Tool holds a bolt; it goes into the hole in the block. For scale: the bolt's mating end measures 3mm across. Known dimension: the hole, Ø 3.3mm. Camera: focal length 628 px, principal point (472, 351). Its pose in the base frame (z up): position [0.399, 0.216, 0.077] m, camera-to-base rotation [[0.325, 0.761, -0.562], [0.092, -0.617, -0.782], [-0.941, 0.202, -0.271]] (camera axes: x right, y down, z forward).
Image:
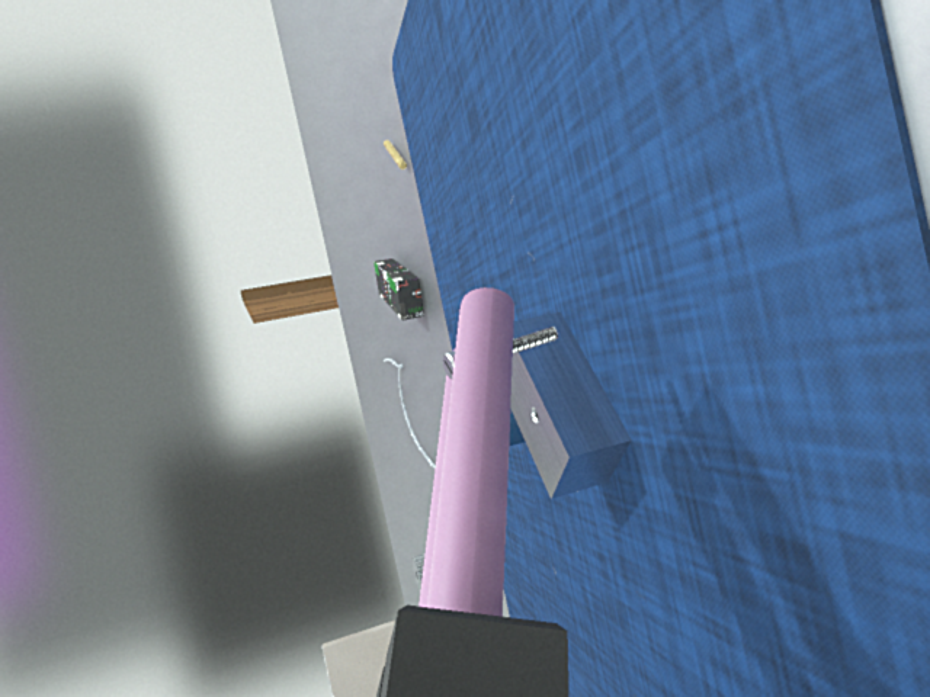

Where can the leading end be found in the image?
(554, 333)
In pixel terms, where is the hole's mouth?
(534, 415)
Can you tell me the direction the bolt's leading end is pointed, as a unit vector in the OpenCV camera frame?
[0.87, -0.28, 0.40]
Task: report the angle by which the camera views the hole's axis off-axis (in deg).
70 degrees
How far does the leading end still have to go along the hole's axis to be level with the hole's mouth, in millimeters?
5 mm
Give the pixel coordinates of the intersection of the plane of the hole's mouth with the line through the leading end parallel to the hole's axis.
(576, 328)
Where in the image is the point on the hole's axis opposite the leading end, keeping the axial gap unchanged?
(517, 419)
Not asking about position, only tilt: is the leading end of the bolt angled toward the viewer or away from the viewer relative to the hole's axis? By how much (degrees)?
away, 8 degrees
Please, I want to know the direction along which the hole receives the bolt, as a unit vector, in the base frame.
[0.00, 0.00, -1.00]
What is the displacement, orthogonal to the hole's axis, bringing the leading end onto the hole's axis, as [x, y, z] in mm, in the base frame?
[-4.7, -42.4, 0.0]
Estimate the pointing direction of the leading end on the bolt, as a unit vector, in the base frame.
[-0.15, -0.06, -0.99]
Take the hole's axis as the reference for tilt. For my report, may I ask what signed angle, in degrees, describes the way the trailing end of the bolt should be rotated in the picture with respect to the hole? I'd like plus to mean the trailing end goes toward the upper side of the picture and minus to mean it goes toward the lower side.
+6°
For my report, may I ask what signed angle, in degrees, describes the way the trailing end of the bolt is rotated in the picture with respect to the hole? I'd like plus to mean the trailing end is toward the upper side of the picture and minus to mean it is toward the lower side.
-6°
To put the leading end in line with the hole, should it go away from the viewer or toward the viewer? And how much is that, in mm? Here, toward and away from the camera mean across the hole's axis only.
away, 39 mm
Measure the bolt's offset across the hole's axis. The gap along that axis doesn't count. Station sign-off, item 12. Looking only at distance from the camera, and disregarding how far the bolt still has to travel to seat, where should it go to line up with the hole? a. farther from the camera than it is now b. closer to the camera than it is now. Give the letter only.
a
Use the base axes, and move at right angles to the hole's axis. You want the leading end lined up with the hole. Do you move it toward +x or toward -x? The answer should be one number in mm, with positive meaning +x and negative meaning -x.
-5
